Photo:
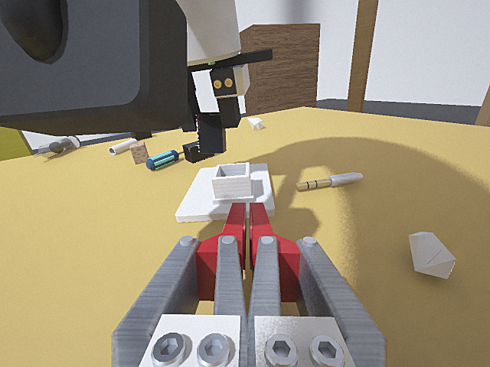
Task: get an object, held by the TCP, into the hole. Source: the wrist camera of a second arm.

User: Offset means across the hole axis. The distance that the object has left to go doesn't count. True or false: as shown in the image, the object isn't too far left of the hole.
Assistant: False

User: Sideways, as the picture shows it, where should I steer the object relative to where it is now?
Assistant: Further right

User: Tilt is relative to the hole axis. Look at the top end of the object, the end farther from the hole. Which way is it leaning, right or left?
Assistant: Right

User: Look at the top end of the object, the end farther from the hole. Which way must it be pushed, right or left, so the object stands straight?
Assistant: Left

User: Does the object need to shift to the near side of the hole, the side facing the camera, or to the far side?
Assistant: near

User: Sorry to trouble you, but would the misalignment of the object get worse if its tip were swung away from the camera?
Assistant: No

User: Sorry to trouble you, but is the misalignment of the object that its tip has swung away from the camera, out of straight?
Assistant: No

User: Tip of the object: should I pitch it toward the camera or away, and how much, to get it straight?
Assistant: Away, 12°
